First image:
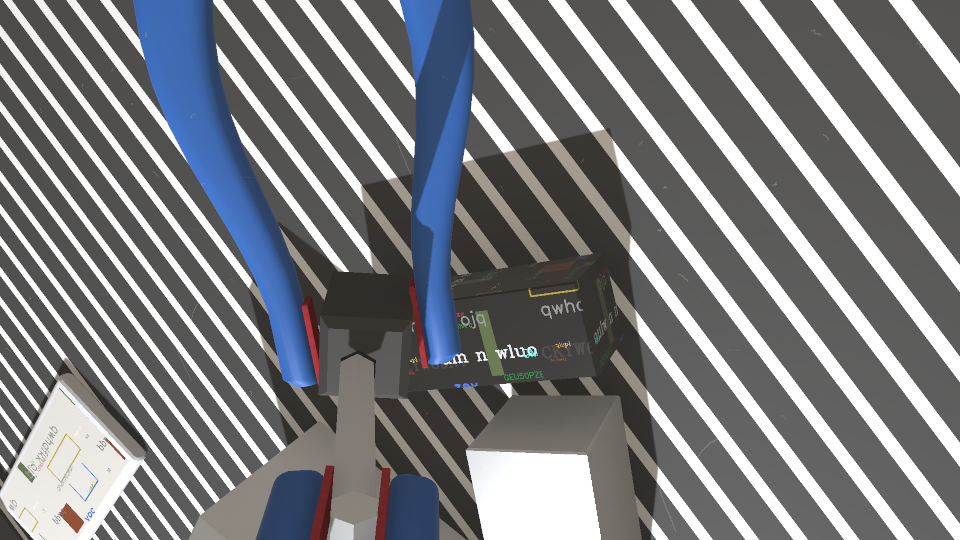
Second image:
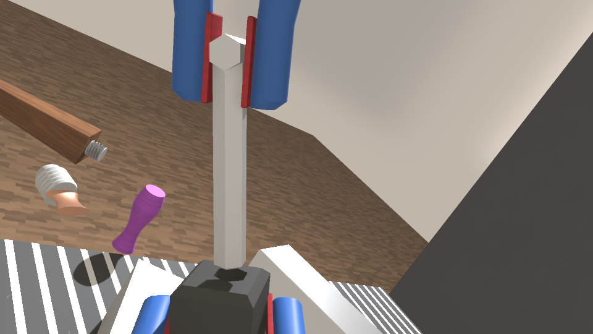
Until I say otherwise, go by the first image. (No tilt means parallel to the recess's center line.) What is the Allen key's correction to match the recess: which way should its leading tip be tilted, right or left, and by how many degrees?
Right, 4 degrees
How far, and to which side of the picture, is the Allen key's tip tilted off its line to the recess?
4° to the left
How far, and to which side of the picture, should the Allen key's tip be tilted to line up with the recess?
4° to the right
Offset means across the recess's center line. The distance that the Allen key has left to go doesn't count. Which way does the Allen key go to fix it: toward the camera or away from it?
Away from the camera, 1.3 mm.
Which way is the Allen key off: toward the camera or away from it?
Toward the camera, 1.3 mm.
